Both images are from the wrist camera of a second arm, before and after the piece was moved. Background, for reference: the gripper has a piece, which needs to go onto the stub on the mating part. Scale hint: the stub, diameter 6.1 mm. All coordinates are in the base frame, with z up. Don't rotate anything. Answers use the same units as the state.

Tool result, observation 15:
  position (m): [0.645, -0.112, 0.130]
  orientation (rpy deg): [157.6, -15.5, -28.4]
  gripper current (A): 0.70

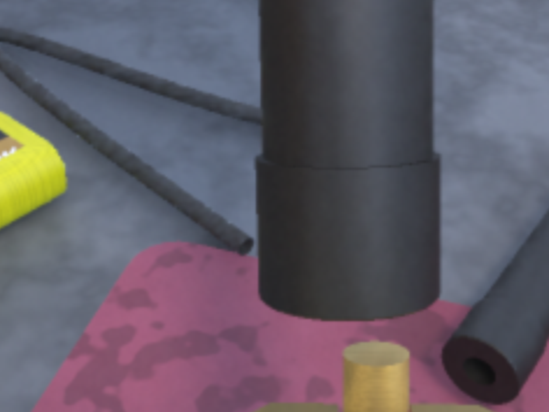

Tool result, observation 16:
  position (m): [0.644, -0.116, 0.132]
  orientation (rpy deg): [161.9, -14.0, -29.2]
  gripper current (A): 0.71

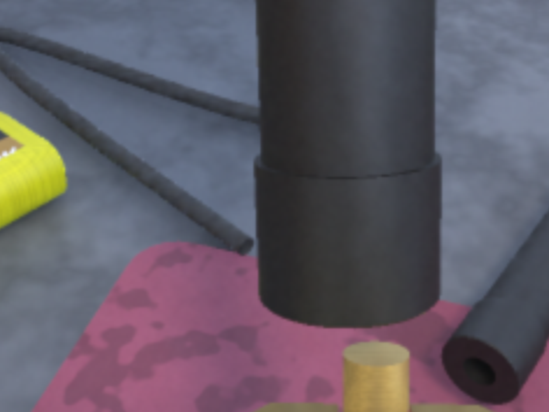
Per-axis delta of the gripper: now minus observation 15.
[-0.001, -0.004, 0.002]
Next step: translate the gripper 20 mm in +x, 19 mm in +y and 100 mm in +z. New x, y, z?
[0.664, -0.097, 0.232]
